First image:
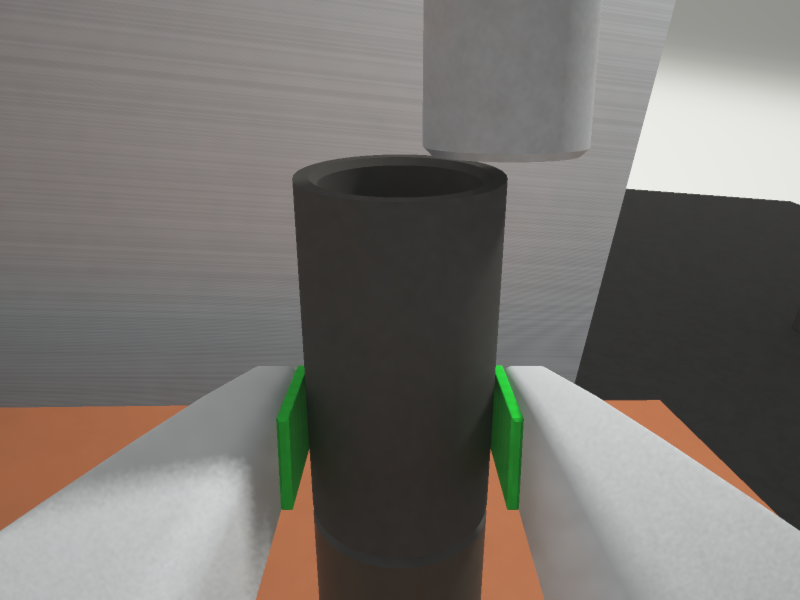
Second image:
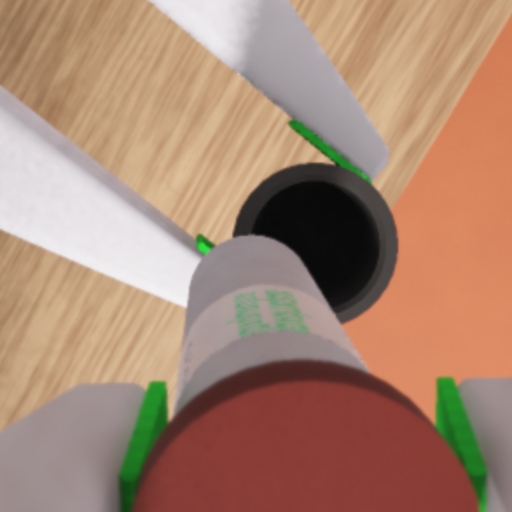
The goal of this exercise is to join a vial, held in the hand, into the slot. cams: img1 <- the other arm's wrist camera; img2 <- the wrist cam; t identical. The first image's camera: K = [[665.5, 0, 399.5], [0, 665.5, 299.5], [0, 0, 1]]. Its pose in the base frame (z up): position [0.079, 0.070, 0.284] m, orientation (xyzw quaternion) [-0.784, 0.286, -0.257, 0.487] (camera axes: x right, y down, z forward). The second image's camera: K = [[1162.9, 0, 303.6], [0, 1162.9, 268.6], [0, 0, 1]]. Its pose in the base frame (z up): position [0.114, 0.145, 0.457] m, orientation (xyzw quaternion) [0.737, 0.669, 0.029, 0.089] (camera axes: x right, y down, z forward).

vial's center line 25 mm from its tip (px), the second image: [256, 323]
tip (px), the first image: [504, 154]
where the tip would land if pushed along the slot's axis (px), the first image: [502, 180]
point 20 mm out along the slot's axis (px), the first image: [399, 7]

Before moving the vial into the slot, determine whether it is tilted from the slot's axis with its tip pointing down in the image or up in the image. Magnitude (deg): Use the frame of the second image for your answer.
3 deg up

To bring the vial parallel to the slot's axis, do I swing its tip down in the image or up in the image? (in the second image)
down

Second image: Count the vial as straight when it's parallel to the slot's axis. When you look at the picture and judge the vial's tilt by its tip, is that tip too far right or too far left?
The tip is too far left.

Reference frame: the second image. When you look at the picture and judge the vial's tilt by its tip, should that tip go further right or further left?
The tip should go further right.
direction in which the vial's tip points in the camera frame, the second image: [-0.08, -0.13, 0.99]
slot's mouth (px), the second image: [315, 246]
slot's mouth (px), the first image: [399, 174]

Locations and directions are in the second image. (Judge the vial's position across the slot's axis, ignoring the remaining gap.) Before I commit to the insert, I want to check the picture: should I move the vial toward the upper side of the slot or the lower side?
Move it toward the upper side in the picture.

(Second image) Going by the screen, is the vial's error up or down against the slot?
The error is down on the screen.
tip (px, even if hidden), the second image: [250, 296]
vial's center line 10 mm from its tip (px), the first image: [508, 69]
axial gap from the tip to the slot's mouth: 3 mm
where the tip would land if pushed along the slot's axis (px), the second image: [251, 294]
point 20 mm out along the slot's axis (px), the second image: [317, 253]
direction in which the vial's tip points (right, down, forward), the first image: [0.00, 0.95, 0.30]

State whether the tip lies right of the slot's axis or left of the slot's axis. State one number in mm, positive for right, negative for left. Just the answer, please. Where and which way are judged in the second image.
-11

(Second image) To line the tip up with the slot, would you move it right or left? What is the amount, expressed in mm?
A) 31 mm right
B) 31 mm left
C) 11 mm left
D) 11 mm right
D

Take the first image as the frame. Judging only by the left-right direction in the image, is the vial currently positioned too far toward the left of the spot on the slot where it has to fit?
No

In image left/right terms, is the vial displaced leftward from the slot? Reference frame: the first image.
No

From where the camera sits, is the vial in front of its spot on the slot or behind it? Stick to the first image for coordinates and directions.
in front
